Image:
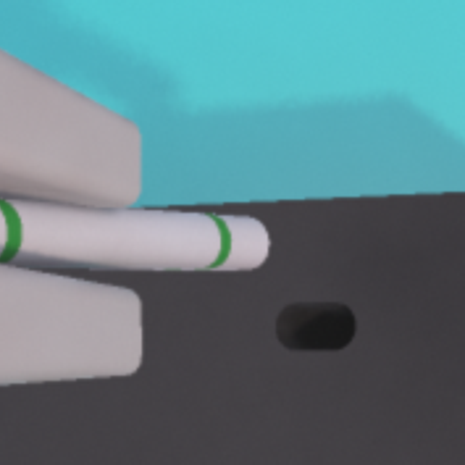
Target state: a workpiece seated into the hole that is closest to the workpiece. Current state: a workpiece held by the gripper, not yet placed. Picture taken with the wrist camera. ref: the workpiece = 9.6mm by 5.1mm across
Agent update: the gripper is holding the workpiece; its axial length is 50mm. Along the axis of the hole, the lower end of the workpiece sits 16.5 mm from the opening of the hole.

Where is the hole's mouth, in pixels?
(315, 326)
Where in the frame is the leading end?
(228, 244)
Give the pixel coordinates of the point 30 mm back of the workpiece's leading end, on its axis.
(11, 234)
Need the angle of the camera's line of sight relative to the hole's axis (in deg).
27°
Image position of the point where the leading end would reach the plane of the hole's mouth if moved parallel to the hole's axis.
(305, 265)
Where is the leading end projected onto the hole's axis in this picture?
(239, 311)
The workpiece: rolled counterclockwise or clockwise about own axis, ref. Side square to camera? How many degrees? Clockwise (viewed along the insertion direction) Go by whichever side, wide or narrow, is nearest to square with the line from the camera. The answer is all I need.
Counterclockwise, 5°
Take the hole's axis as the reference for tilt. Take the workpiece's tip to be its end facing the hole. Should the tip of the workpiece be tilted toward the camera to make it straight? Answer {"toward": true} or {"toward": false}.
{"toward": false}
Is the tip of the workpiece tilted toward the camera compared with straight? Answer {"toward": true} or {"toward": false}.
{"toward": true}
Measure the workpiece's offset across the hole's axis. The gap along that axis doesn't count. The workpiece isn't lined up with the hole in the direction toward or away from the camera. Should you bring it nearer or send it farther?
Nearer
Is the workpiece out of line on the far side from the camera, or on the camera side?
On the far side from the camera, 2.8 mm.
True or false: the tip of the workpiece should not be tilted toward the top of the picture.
True
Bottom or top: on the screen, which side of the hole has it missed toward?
top
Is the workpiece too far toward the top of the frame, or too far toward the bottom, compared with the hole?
Too far toward the top
